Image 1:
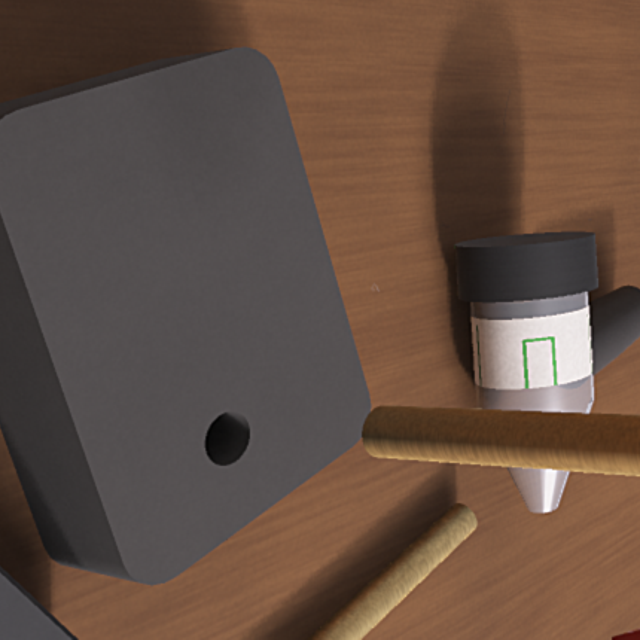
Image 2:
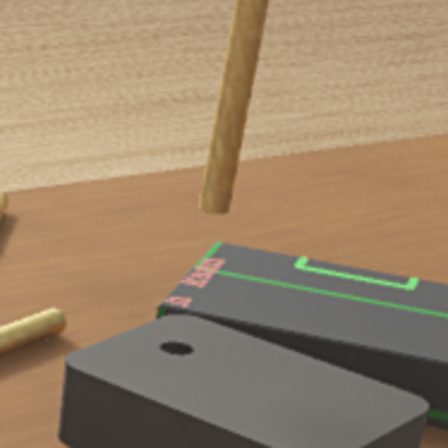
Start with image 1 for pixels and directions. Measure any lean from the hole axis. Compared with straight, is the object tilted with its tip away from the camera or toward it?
It's tilted with its tip away from the camera.
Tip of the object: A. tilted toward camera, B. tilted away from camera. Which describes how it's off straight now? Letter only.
B
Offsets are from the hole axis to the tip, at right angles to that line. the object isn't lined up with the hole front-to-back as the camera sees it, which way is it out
forward, toward the camera
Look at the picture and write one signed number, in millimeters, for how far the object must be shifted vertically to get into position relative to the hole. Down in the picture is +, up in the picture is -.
+3 mm
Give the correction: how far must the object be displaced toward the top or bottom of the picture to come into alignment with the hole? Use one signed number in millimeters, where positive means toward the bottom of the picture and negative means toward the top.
+3 mm
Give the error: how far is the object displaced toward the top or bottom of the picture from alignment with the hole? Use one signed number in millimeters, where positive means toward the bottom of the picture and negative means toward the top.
-3 mm
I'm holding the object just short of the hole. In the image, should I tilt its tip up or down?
Up
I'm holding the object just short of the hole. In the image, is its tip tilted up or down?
Down
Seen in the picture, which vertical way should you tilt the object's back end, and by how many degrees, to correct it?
Down, 2°
